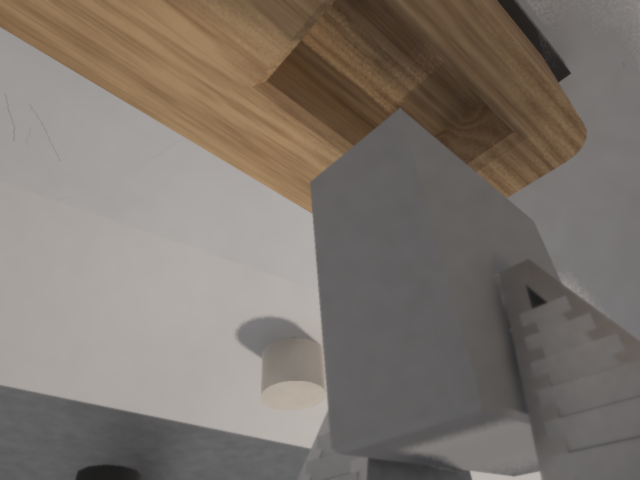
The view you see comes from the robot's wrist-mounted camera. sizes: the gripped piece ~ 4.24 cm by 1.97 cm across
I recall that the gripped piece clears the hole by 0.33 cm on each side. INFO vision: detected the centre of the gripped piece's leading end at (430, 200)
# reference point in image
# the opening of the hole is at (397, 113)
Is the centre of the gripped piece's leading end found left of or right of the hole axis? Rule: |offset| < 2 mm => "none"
right
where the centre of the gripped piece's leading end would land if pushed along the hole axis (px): (414, 127)
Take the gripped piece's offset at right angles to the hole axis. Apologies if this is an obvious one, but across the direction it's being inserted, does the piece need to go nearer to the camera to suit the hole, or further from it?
nearer
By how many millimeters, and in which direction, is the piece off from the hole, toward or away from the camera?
4.7 mm away from the camera
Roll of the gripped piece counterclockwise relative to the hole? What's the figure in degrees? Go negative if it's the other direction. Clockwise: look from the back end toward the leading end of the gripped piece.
-2
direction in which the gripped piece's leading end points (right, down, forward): [-0.08, -0.80, 0.59]
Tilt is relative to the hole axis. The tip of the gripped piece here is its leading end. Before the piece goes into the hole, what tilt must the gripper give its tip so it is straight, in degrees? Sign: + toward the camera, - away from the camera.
-5°
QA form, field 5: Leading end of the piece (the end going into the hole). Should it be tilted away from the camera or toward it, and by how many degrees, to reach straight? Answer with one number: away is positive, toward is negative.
5°
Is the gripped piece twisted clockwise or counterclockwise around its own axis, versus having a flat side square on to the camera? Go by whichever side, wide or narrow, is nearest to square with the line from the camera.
counterclockwise
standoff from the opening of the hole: 22.4 mm
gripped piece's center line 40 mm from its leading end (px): (494, 425)
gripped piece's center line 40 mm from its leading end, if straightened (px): (477, 419)
